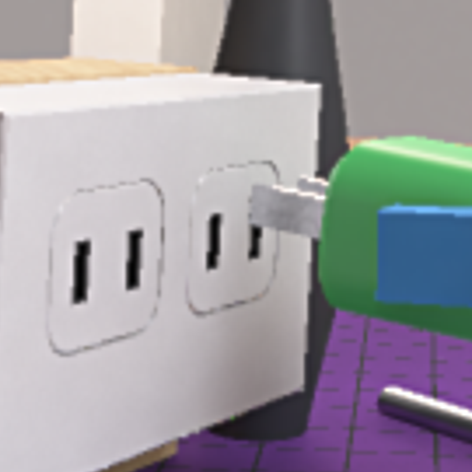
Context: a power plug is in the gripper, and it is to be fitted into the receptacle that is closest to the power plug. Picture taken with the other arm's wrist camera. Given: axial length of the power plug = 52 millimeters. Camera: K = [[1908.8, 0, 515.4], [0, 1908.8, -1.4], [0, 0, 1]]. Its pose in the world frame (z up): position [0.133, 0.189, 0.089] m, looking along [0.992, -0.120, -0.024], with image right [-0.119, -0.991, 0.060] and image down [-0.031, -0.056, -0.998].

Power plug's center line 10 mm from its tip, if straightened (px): x=331, y=206
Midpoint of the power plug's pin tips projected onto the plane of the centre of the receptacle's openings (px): x=269, y=198
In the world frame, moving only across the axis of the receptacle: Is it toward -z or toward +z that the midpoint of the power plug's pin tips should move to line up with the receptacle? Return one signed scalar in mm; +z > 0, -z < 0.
-5
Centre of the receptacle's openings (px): x=235, y=236
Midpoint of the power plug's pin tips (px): x=275, y=199
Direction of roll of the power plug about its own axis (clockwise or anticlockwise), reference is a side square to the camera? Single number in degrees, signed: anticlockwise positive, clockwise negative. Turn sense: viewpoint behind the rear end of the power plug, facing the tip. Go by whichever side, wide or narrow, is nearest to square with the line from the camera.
12
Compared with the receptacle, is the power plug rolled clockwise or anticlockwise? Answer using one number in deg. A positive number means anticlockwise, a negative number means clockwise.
0
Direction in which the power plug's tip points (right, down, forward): [-0.88, -0.13, 0.46]
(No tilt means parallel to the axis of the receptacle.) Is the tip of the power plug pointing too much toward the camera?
No
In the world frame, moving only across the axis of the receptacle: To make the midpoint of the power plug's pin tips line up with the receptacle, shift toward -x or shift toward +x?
-x
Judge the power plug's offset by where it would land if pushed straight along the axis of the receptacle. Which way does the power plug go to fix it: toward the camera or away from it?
Toward the camera, 9 mm.
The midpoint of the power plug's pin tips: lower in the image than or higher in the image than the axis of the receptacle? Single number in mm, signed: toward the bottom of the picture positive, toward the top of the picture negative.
-6
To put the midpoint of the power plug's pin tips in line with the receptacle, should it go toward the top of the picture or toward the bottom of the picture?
Down
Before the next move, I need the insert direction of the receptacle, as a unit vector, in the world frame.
[0.48, 0.88, 0.00]
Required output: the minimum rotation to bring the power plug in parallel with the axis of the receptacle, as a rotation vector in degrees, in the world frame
[-3, 2, 6]
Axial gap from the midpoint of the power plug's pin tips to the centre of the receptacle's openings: 1 mm
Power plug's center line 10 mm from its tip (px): x=327, y=210
